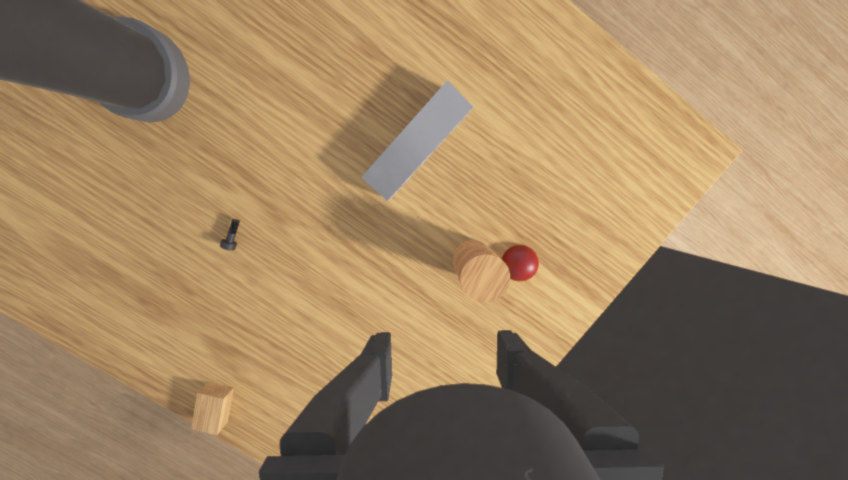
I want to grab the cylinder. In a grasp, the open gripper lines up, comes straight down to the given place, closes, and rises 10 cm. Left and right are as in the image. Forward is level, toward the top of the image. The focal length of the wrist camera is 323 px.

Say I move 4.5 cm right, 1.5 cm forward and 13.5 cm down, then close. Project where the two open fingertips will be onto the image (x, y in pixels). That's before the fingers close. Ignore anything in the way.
(454, 261) and (512, 260)

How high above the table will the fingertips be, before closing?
6.2 cm

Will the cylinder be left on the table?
No
